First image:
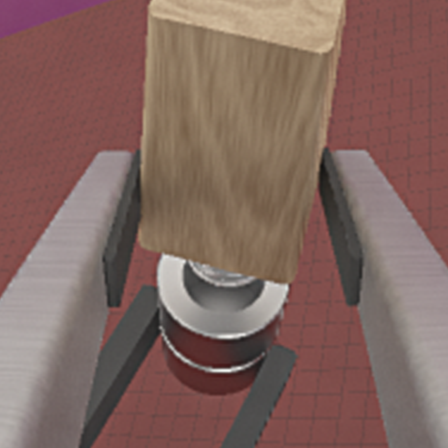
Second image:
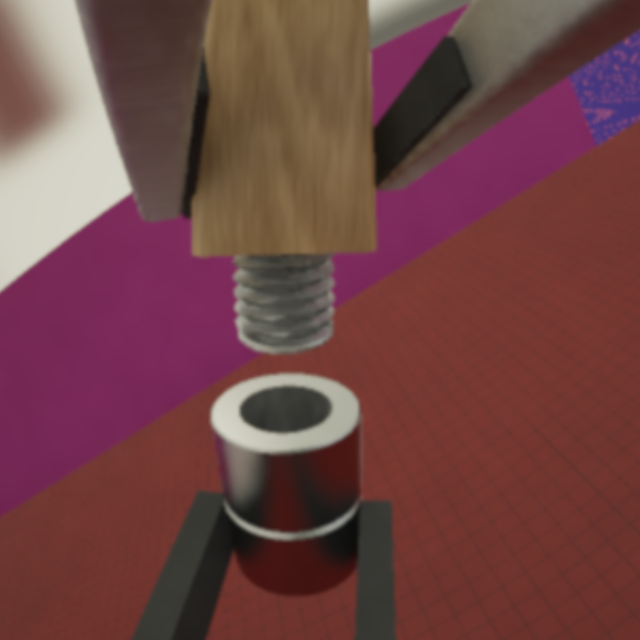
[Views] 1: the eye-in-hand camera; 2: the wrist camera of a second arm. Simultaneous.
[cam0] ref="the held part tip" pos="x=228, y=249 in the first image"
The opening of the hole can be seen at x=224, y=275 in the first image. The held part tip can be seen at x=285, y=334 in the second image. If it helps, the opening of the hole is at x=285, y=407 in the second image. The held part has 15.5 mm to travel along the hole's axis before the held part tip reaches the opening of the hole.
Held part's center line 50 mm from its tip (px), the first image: x=248, y=61
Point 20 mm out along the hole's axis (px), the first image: x=229, y=223
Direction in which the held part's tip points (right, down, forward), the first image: [-0.04, 0.56, 0.83]
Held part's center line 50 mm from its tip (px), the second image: x=286, y=12
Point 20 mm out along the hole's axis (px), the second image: x=279, y=302
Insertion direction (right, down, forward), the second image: [-0.02, 0.95, 0.30]
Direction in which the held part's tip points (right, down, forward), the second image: [-0.04, 0.94, 0.33]
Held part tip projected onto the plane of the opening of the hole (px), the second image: x=290, y=415
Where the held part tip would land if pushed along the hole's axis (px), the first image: x=224, y=287
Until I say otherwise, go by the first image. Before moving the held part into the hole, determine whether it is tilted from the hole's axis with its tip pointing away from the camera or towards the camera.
Away
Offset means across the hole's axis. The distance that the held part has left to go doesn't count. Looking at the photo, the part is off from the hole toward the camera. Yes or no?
Yes
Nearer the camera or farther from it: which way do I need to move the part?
Farther from it.
